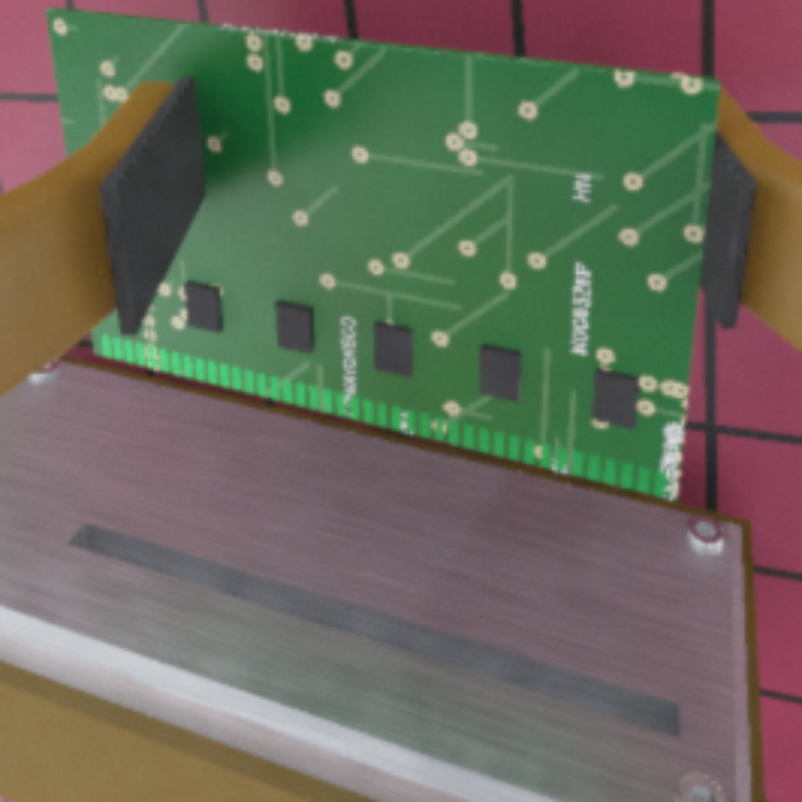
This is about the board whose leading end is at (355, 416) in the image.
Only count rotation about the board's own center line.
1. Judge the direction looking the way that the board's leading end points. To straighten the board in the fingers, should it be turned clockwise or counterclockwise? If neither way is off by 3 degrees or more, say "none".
Counterclockwise
